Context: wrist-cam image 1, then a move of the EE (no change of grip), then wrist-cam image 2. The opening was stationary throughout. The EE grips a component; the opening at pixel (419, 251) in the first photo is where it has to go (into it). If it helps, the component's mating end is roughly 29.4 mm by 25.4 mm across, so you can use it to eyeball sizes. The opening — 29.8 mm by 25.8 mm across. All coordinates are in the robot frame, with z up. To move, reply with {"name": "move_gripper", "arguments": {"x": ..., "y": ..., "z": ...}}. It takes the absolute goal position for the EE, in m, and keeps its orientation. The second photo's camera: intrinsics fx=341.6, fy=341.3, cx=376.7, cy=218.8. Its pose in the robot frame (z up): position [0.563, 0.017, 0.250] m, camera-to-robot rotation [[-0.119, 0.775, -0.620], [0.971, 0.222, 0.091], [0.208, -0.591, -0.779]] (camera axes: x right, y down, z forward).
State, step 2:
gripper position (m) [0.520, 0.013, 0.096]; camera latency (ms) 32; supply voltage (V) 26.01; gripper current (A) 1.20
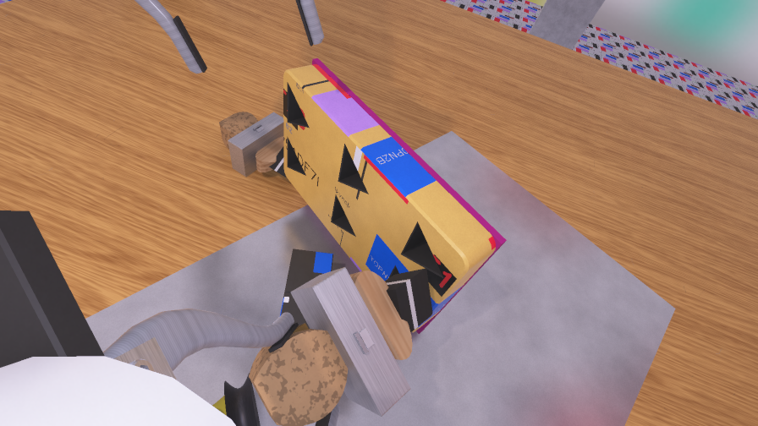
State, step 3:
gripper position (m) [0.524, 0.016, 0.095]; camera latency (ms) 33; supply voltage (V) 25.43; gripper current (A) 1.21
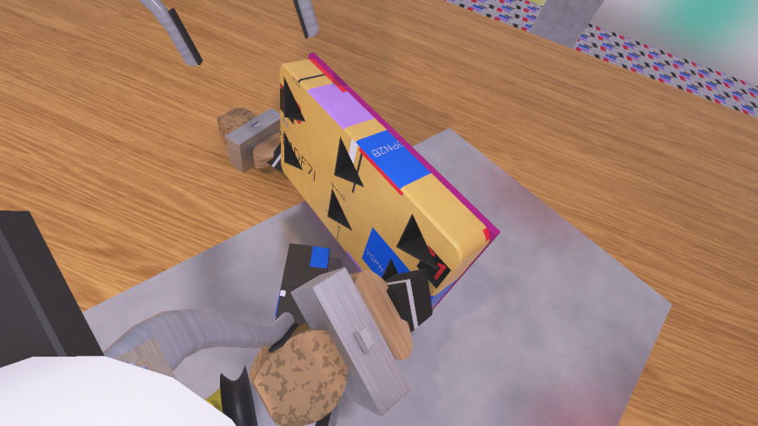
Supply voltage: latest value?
25.43 V
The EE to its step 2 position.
{"name": "move_gripper", "arguments": {"x": 0.520, "y": 0.013, "z": 0.096}}
